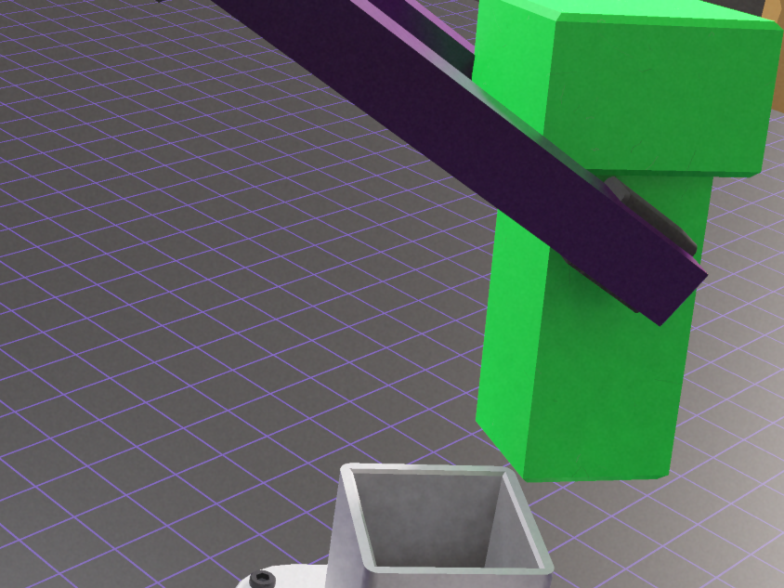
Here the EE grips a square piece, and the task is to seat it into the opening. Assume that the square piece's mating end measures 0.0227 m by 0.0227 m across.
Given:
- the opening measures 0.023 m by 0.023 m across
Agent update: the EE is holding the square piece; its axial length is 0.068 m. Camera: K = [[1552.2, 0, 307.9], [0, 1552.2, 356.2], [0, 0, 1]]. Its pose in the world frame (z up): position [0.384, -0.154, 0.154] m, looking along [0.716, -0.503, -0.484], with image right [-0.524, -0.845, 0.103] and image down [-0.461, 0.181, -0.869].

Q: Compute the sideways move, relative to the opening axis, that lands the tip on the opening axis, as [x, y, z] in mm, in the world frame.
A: [-3.5, 25.9, 0.0]
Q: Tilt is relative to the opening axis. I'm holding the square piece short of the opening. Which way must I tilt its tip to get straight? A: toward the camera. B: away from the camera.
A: B
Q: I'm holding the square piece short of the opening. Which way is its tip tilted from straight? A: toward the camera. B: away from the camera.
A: A
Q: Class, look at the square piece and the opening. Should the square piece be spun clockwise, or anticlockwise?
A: clockwise
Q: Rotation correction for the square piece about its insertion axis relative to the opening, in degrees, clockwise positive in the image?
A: +3.9
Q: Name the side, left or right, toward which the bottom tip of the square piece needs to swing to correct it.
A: left
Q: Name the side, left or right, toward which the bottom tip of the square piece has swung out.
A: right
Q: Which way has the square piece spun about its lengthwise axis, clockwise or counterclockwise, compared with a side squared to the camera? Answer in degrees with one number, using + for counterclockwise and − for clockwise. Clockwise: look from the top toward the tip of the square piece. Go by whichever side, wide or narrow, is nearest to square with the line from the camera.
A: 23.3
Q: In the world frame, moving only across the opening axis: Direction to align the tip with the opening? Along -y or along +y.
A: +y
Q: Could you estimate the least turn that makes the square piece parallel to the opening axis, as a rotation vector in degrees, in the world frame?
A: [-3, -10, 0]
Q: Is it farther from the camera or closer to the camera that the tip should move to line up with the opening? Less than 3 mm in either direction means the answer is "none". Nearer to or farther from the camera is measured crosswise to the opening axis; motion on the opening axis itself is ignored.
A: Closer
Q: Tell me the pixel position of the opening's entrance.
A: [443, 516]
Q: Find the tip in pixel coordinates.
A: [567, 454]
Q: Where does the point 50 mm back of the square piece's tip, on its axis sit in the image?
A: [608, 129]
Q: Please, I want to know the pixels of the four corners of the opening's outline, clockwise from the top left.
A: [353, 470], [502, 473], [540, 566], [377, 564]
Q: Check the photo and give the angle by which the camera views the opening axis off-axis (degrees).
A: 56.0°
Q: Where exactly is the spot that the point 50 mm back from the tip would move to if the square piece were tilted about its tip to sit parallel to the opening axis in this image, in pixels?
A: [634, 148]
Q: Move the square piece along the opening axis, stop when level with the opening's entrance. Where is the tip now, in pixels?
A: [565, 465]
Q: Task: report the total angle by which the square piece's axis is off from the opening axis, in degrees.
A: 10.3°
